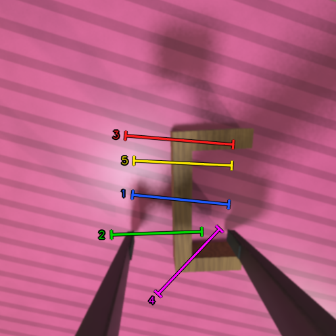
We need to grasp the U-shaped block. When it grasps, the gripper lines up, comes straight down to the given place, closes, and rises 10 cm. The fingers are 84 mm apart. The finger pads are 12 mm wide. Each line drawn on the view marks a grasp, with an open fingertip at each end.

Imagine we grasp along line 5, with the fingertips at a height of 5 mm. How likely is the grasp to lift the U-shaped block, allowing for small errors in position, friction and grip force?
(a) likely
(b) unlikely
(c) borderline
a
